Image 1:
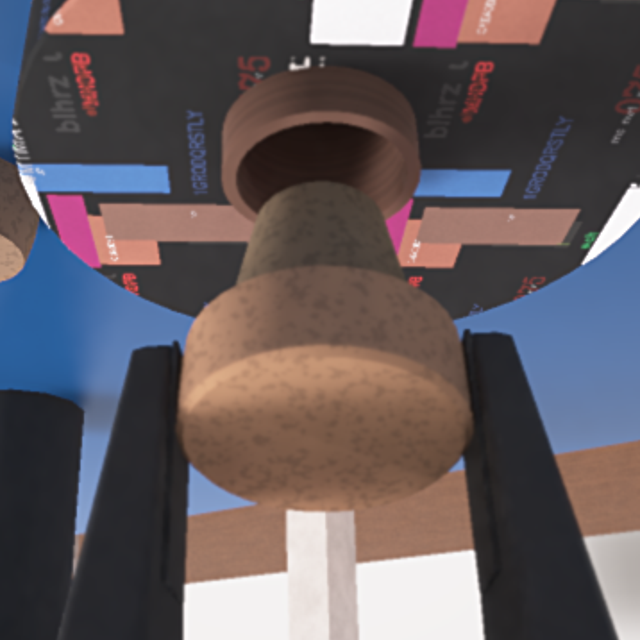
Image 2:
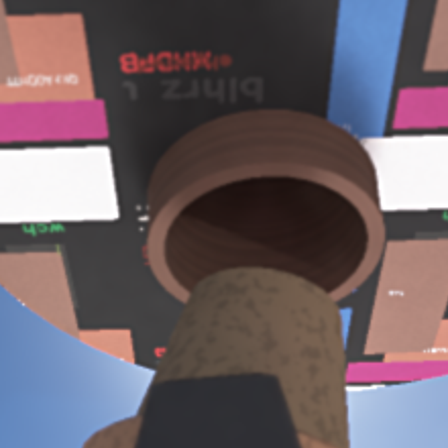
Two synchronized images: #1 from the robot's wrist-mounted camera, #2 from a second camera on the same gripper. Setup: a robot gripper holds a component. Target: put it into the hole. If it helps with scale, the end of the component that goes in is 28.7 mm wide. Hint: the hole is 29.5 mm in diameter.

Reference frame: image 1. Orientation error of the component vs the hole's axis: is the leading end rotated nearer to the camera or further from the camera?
Further
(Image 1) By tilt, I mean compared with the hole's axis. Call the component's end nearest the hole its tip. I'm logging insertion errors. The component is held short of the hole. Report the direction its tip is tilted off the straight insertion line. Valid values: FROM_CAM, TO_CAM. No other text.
FROM_CAM
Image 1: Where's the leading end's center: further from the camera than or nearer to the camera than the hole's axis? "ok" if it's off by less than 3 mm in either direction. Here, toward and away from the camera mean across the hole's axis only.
ok
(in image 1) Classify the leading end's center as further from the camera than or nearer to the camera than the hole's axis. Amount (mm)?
1 mm nearer
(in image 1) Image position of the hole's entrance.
[321, 180]
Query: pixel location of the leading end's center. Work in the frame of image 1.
[320, 232]
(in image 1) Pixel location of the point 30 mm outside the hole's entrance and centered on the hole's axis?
[328, 333]
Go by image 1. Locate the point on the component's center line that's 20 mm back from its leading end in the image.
[321, 324]
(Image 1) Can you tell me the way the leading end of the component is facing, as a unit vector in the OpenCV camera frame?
[0.01, -0.77, 0.63]
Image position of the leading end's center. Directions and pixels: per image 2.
[264, 316]
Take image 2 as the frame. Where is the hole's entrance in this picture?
[265, 249]
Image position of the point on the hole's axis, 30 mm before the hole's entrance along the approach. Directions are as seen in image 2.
[277, 429]
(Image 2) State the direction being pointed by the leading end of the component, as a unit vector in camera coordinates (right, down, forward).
[0.18, -0.89, 0.42]
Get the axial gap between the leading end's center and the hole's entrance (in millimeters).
11
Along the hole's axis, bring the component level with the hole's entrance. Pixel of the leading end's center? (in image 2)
[260, 252]
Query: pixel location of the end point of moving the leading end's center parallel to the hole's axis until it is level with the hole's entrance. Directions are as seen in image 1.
[317, 178]
